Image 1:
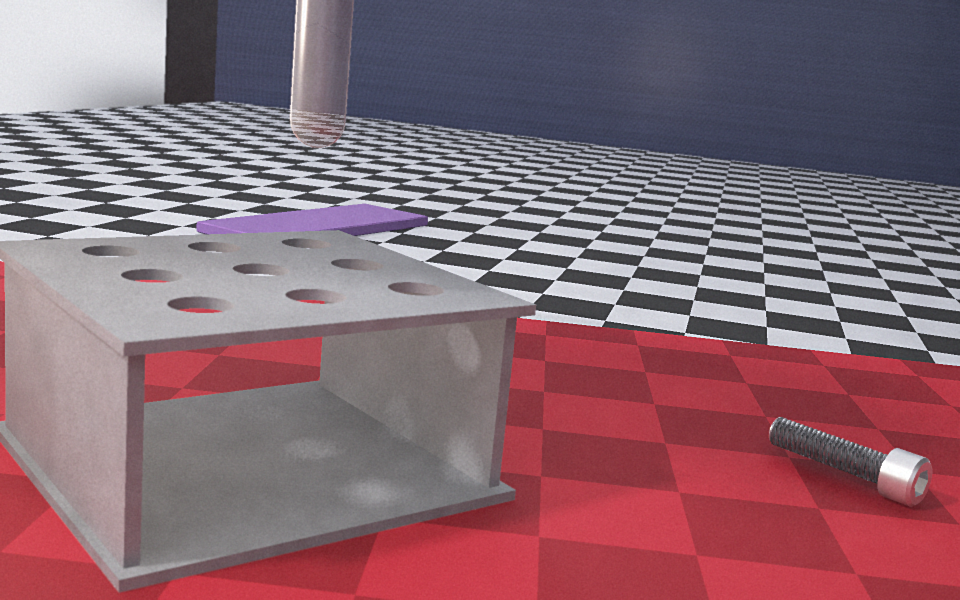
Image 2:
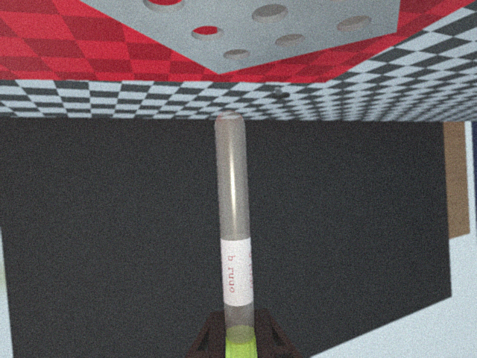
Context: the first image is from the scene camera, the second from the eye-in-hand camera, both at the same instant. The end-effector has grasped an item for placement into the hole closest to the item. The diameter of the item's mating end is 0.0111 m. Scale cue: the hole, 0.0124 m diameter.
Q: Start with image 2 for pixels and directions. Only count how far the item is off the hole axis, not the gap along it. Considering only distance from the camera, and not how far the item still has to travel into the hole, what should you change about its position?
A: Move it farther from the camera

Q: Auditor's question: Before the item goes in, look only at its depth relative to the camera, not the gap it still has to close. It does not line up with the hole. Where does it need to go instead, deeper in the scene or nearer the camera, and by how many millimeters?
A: Deeper in the scene, 1.6 mm

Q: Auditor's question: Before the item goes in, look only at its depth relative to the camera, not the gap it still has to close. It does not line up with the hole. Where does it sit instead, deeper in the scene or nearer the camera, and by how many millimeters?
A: Nearer the camera, 1.6 mm

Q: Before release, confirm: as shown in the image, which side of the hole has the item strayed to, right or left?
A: Right

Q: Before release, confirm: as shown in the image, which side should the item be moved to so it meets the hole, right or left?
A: Left

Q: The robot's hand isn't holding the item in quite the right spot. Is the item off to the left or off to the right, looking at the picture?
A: It's off to the right.
